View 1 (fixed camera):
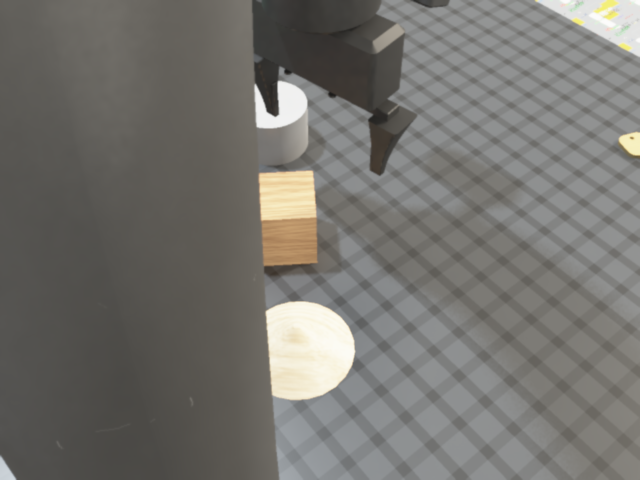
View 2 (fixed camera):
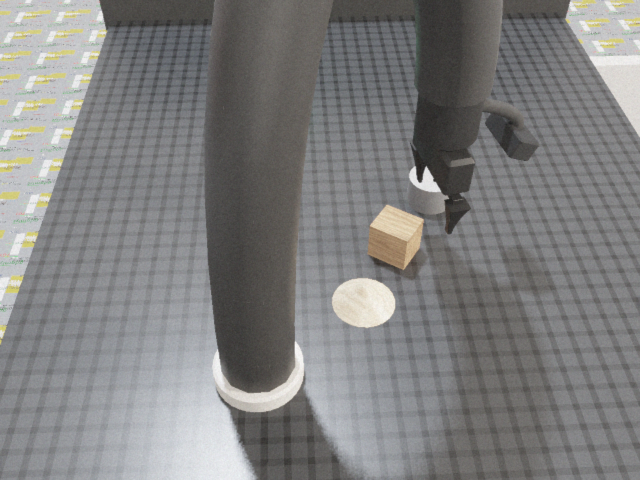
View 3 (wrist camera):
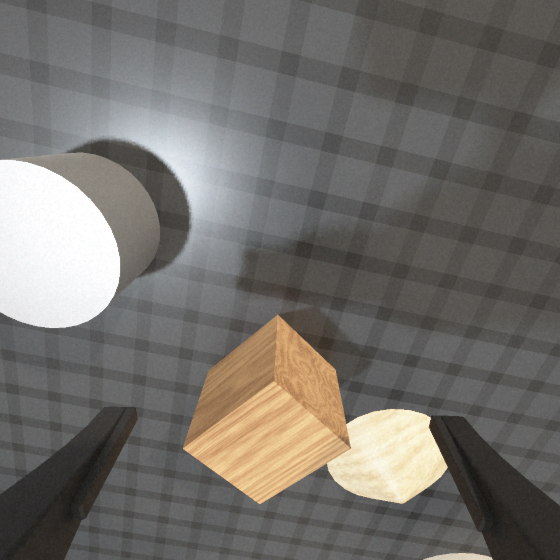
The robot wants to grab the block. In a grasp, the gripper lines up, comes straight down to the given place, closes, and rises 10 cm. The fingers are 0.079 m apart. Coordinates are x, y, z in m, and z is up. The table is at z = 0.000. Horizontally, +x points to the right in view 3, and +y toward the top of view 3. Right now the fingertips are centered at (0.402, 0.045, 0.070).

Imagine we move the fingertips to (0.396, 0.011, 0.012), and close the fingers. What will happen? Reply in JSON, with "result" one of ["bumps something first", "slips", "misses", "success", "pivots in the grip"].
{"result": "success"}
